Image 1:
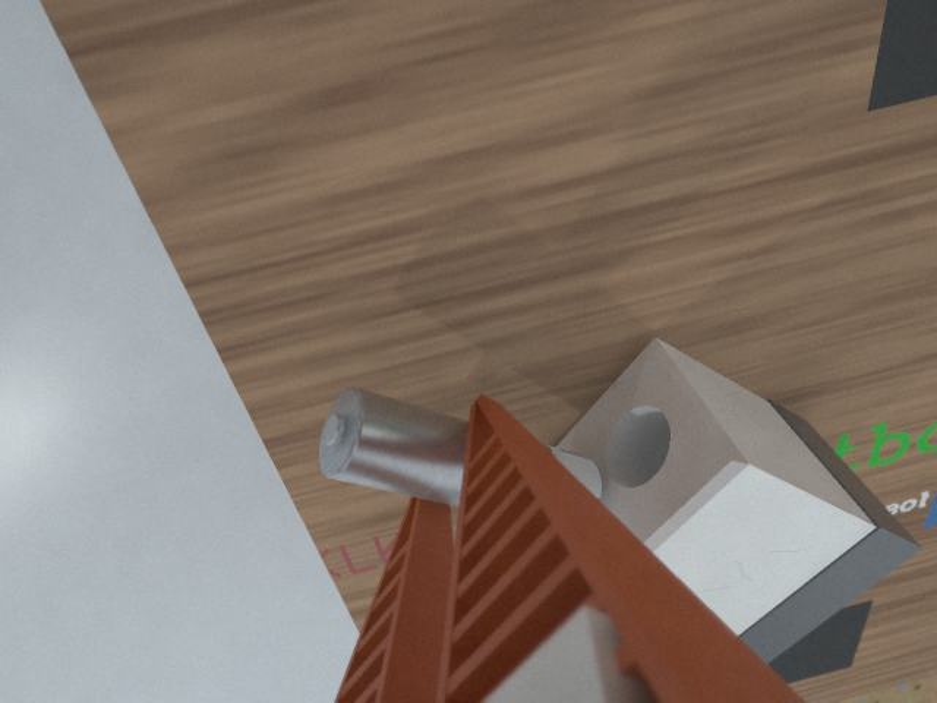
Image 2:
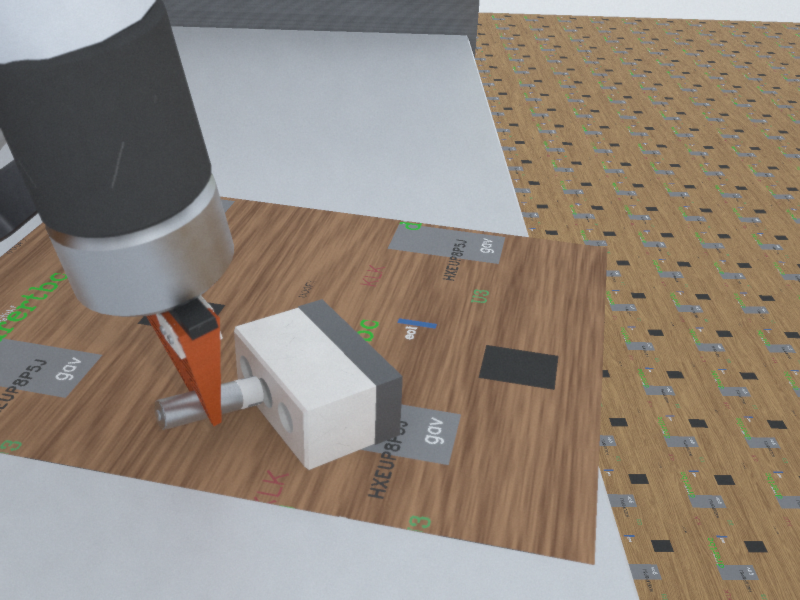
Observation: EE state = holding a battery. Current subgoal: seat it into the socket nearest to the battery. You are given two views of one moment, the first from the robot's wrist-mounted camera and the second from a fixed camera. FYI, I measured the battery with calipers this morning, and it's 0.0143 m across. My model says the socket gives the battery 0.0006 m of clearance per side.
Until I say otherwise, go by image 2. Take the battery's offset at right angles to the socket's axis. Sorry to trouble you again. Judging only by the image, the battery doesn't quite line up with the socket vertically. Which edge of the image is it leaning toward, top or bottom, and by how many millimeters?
Top, 2.8 mm

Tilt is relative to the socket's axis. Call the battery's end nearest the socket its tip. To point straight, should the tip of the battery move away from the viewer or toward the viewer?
toward

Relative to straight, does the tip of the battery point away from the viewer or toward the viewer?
away

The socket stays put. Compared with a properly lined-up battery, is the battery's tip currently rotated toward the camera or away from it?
The tip is rotated 5.3° away from the camera.

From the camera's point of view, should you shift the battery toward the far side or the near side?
The near side

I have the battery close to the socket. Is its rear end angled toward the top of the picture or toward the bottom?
Top

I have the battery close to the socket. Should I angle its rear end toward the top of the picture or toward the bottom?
Bottom

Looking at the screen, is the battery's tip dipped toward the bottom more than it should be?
Yes
